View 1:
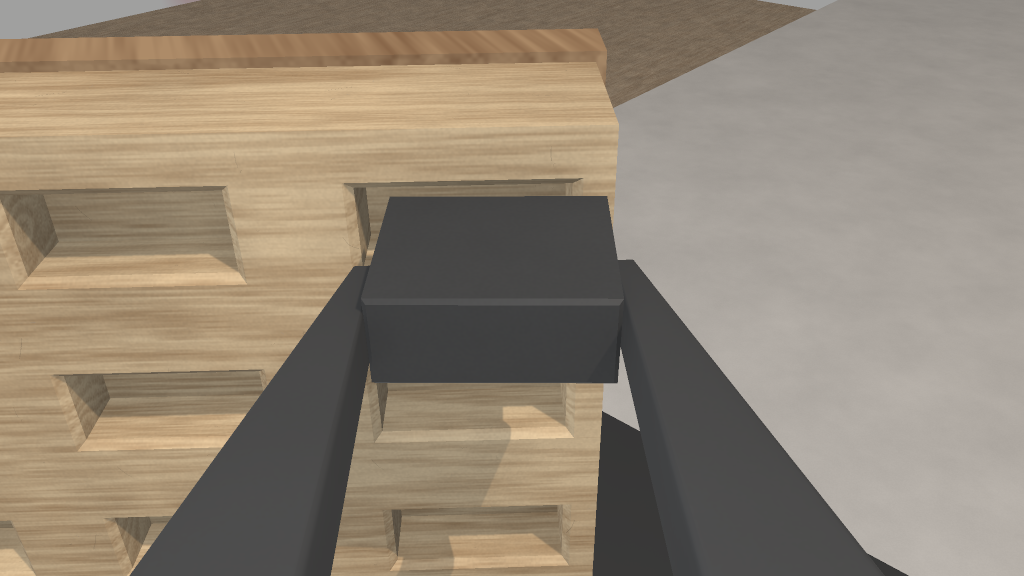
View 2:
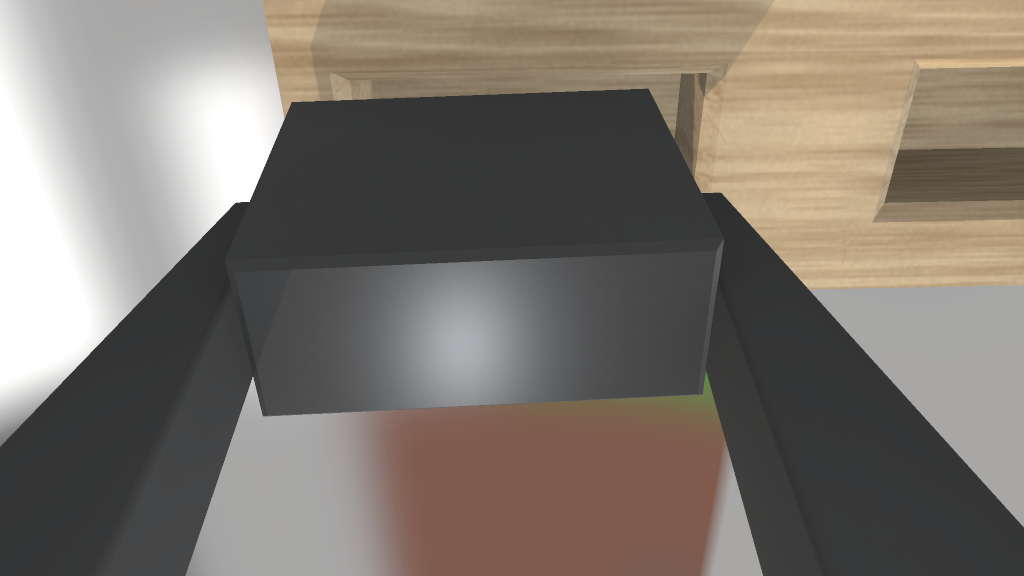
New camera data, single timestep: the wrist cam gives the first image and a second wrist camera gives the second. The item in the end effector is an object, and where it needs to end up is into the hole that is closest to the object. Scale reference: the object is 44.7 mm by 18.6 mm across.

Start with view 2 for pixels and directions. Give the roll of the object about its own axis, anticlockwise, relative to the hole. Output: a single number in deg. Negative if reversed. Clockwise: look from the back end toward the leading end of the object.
0.0
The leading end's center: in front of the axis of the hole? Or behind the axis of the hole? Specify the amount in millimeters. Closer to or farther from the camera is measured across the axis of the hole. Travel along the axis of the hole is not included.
0 mm
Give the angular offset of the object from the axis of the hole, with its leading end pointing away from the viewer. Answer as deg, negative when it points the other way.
2.0
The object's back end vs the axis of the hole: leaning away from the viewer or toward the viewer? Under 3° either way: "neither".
neither
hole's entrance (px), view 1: (465, 231)
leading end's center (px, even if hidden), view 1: (499, 233)
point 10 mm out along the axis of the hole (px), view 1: (464, 254)
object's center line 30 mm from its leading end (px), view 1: (494, 316)
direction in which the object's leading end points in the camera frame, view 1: [0.01, -0.56, 0.83]
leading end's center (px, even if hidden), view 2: (474, 160)
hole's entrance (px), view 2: (529, 153)
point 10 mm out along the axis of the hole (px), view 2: (531, 190)
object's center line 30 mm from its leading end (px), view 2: (479, 286)
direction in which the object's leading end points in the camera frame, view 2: [-0.05, -0.56, 0.83]
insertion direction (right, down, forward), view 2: [-0.01, -0.59, 0.81]
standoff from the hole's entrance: 1 mm
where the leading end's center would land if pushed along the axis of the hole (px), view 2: (474, 155)
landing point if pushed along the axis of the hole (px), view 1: (499, 230)
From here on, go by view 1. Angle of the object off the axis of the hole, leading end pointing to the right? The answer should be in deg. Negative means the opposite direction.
2.5
